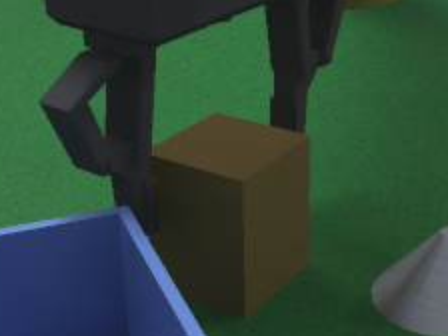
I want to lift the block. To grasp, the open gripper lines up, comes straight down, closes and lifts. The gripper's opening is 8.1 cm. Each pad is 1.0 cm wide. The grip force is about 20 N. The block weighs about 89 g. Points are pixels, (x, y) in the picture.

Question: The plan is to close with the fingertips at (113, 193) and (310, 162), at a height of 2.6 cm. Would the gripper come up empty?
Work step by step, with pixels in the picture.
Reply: Way in: clear.
The fingers overlap it by 2.8 cm from their tips.
They meet a corner or a slope.
That's too steep for friction to hold.
Answer: Yes.
